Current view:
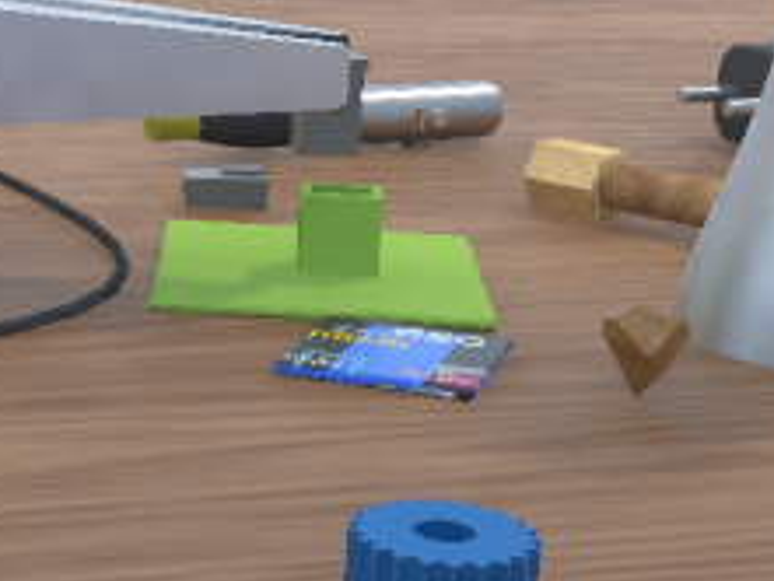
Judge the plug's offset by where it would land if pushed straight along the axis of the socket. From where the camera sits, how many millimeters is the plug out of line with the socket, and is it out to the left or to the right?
4.0 mm, to the left
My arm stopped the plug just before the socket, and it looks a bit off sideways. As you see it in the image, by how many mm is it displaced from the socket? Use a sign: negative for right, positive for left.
+4.0 mm
